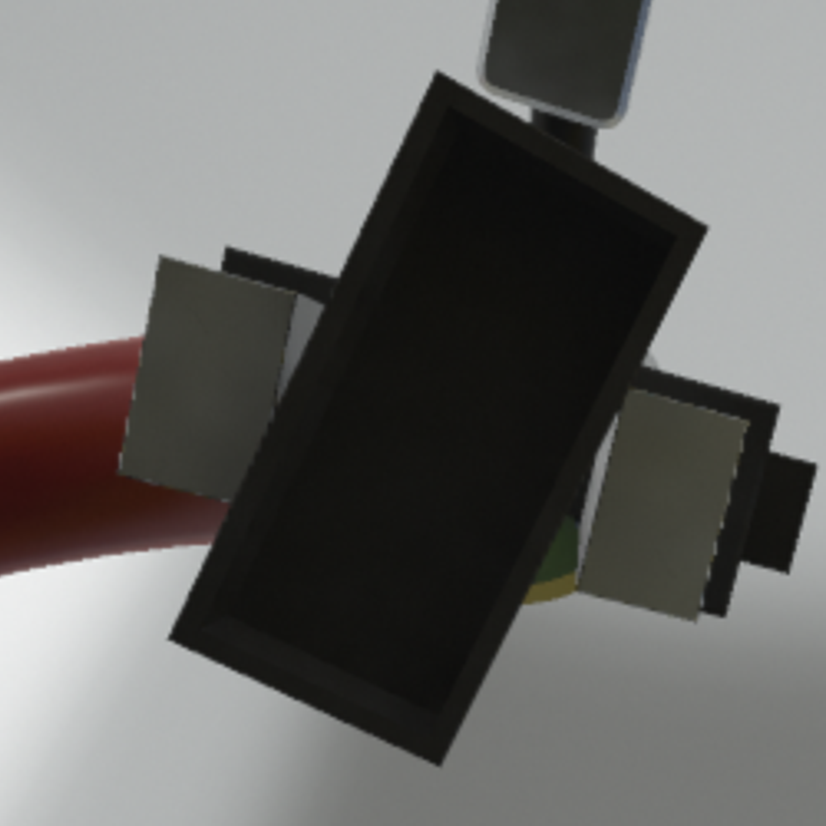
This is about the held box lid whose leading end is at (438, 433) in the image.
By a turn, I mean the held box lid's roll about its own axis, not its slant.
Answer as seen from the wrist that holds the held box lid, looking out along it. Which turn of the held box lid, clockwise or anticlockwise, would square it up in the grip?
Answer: Clockwise
